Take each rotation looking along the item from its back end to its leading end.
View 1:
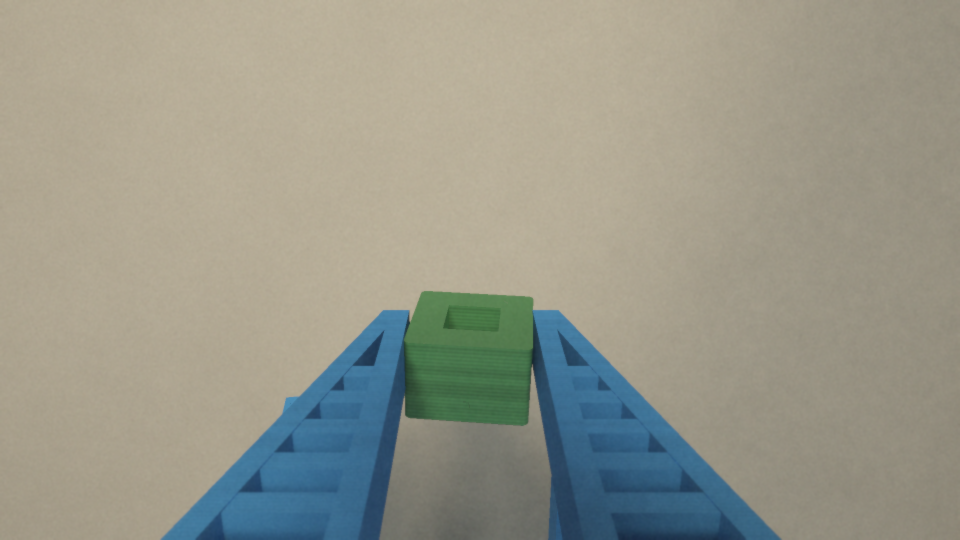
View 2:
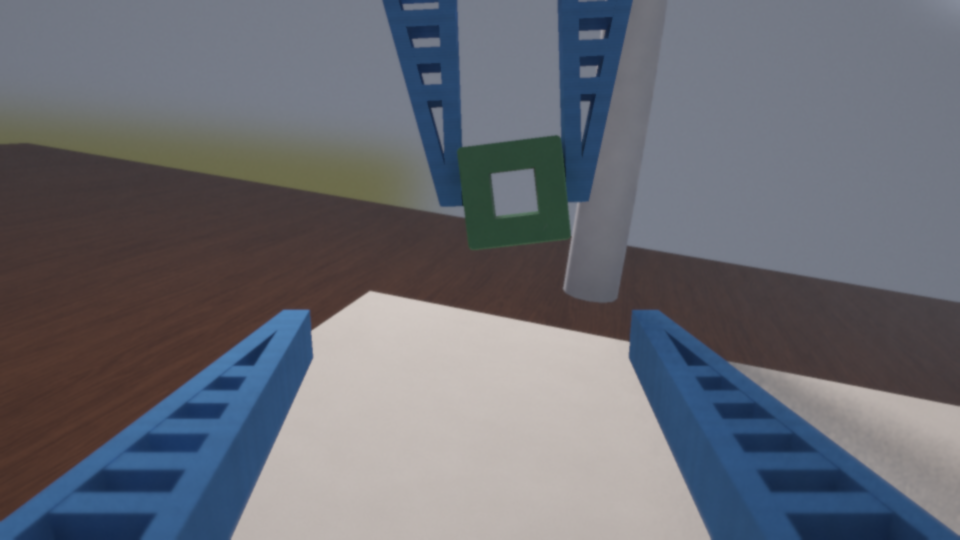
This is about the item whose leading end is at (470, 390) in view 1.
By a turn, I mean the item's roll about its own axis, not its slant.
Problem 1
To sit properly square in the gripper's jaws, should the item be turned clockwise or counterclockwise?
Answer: counterclockwise
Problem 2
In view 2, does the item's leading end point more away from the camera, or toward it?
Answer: toward
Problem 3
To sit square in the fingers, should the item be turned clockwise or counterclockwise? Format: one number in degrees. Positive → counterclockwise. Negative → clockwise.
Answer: 5
